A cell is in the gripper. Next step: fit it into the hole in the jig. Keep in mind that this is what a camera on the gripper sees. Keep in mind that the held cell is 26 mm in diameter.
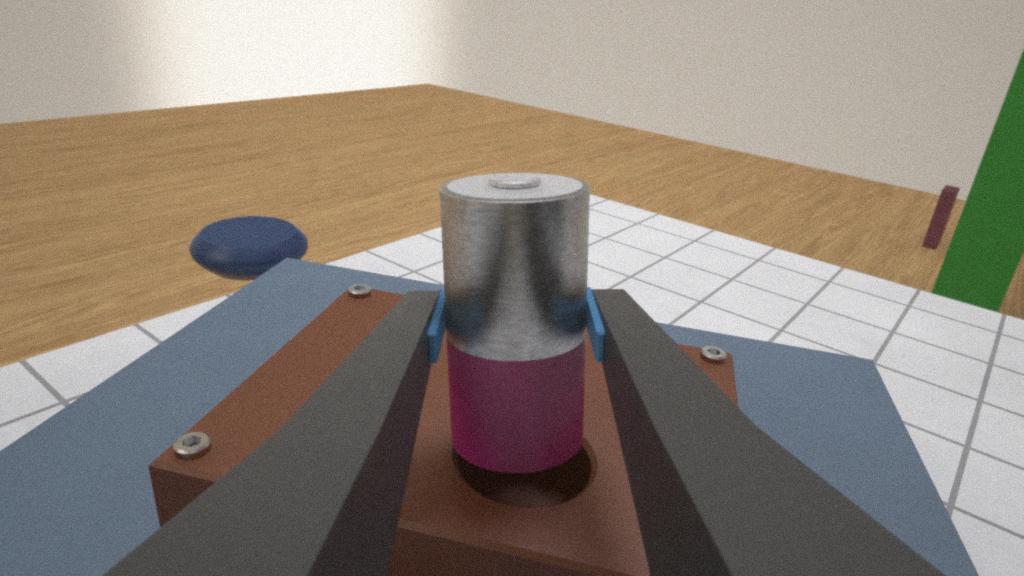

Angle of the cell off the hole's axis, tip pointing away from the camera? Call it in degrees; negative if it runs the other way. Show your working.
If it were straight, the cell would be seen about 53° from end-on
It's seen about 58° from end-on
Its back end leans 58 - 53 = 5° farther from the camera, so its tip points closer to the camera
Answer: -5
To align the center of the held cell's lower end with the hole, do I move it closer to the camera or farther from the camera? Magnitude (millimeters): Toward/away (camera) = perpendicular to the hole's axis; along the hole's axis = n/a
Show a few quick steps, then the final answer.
Tip at x=517, y=435, hole at x=524, y=455
Gap along the axis ≈ 3.7 mm
Pushed straight in, it lands at x=515, y=450
Its miss has a component of 3.8 px farther from the camera
Scale that way ≈ 3.23 px/mm
Offset = 3.8 / 3.23 = 1.2 mm
Answer: Closer, 1.2 mm
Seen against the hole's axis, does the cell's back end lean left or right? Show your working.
Tip at x=517, y=435
50 mm back along its center line: x=514, y=184
If it were straight, that would be at x=541, y=192
The difference has a component of 27.9 px left
At about 5.89 px/mm, that's 27.9 / 5.89 = 4.7 mm
Its back end leans asin(4.7 / 50) = 5° that way, so its tip points right
Answer: Left
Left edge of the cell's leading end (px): x=452, y=433
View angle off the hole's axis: 51°
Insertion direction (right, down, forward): [-0.08, 0.90, 0.42]
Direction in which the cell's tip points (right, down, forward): [0.01, 0.94, 0.33]
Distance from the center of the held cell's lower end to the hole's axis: 2.2 mm
